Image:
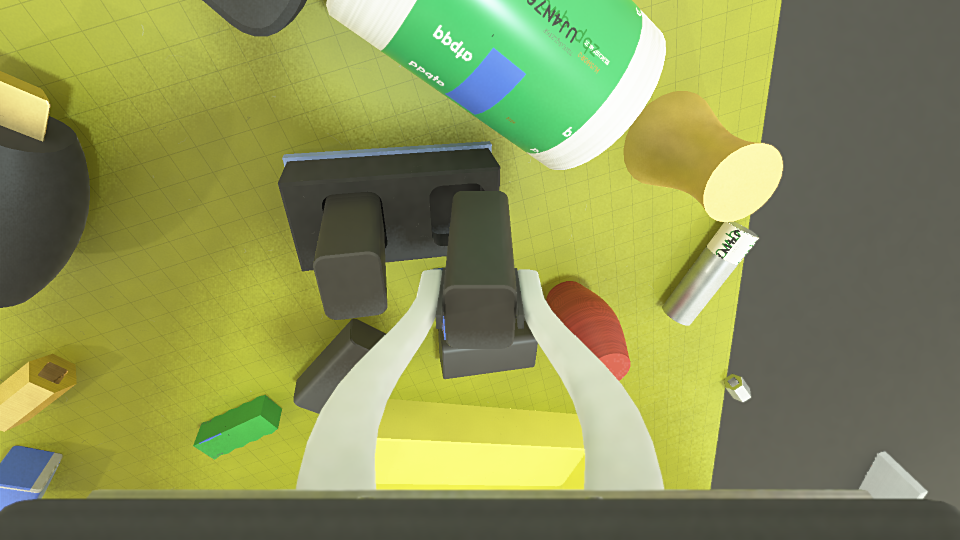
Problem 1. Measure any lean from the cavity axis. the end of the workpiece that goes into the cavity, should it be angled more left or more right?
left

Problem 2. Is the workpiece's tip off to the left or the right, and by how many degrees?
The right, 12°

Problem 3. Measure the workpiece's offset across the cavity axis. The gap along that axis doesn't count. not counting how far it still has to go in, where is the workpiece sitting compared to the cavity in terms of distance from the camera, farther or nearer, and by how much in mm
nearer, 4.1 mm

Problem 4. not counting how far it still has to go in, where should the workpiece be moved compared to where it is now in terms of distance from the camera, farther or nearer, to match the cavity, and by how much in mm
farther, 4.1 mm

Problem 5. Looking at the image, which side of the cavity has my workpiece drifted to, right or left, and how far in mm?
Right, 8.5 mm

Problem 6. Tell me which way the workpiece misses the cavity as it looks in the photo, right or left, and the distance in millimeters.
Right, 8.5 millimeters
